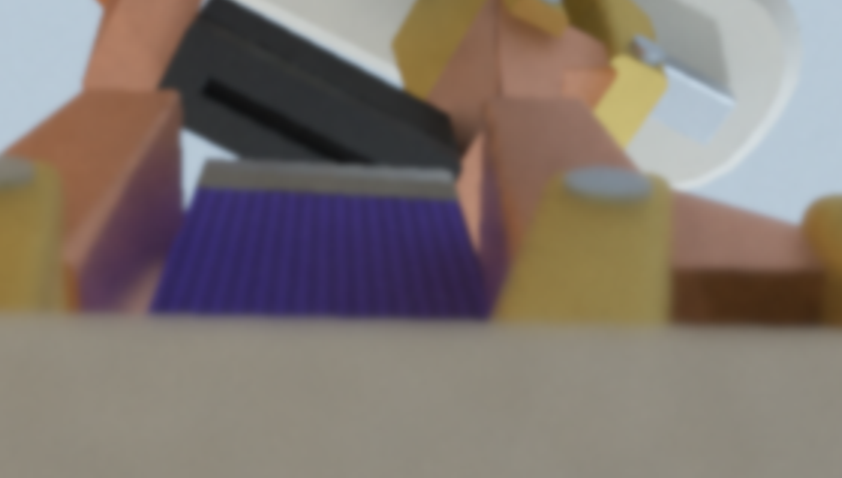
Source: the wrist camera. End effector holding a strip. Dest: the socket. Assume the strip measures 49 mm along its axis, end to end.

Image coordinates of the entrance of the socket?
x=306, y=138
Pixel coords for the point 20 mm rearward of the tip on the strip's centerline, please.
x=327, y=232
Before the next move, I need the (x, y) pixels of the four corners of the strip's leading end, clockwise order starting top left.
x=205, y=157, x=450, y=170, x=449, y=182, x=205, y=169
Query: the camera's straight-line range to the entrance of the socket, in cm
14.0 cm
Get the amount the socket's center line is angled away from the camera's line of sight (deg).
14 deg
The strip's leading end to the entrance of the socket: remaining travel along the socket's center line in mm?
Unclear when looking along the axis: about 6 to 21 mm. A side view would settle it.
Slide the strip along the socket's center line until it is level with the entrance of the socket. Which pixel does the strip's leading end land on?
x=332, y=130
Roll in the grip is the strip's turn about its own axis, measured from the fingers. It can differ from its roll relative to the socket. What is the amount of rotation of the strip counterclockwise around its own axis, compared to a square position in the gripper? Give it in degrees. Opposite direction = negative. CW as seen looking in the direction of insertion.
-3
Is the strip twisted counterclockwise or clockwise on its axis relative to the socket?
Counterclockwise
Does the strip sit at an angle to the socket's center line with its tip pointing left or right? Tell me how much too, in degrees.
Left, 1 deg
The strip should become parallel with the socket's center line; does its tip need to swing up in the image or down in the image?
Up
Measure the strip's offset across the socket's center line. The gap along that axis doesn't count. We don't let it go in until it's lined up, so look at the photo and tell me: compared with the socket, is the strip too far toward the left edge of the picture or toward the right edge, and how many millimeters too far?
Toward the right edge, 2.5 mm
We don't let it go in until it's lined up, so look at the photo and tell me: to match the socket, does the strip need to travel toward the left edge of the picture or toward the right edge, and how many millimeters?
Toward the left edge, 2.5 mm
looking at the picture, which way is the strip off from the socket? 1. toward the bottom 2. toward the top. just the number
2
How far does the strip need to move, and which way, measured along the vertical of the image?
0.8 mm toward the bottom
